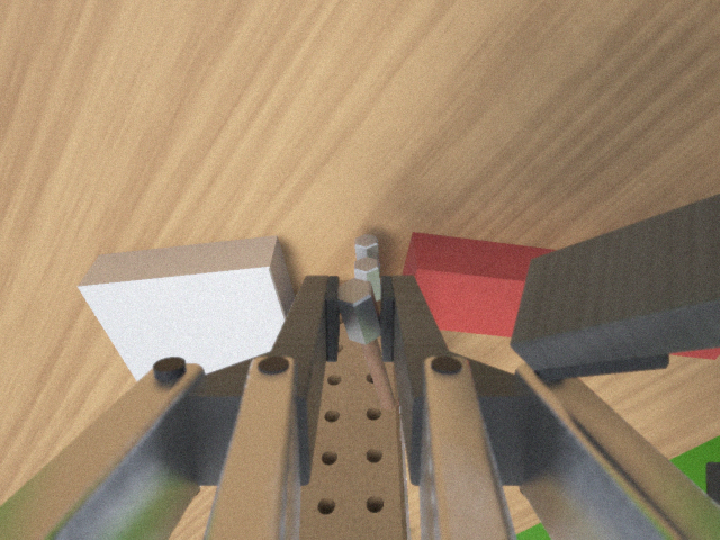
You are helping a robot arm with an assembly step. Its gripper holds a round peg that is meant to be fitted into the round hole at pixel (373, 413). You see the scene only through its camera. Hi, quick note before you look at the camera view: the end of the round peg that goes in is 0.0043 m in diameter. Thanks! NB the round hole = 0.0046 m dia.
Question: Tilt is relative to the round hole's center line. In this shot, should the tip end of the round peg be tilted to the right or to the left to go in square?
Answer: It should be tilted to the left.
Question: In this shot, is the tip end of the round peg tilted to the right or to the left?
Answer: It's tilted to the right.
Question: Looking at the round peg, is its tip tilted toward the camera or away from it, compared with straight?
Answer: away
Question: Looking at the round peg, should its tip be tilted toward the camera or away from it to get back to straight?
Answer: toward
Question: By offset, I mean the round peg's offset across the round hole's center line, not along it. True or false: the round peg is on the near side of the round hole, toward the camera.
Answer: True
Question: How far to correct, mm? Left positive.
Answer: 5 mm
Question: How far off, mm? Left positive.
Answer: -5 mm
